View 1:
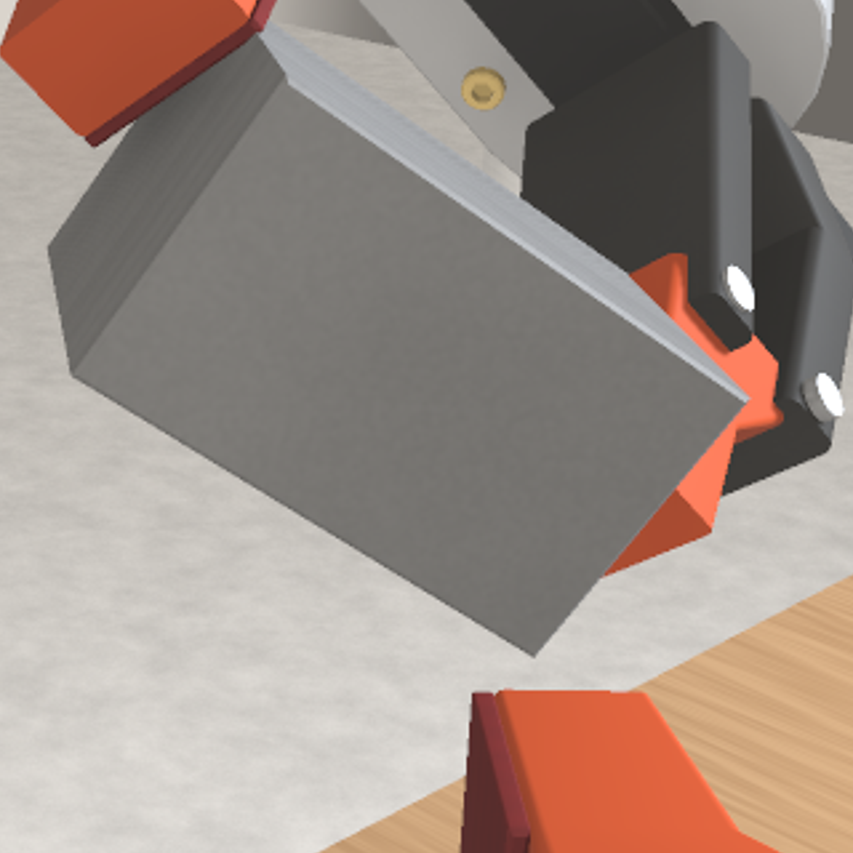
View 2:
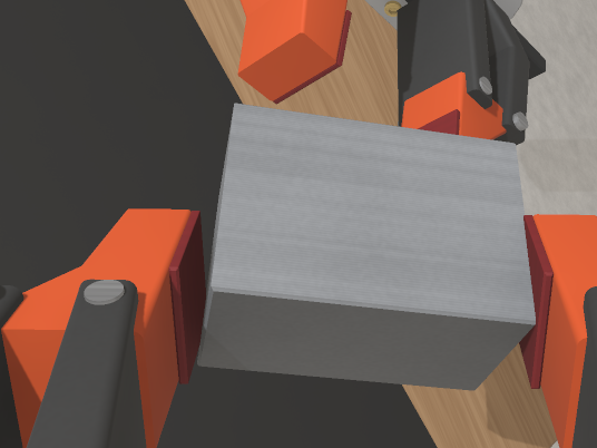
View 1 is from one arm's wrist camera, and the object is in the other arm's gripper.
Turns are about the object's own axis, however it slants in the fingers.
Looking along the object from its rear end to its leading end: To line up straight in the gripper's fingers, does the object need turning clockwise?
no
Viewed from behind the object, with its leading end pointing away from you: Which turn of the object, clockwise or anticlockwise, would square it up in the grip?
anticlockwise
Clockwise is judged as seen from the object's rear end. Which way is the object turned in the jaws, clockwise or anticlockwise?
clockwise
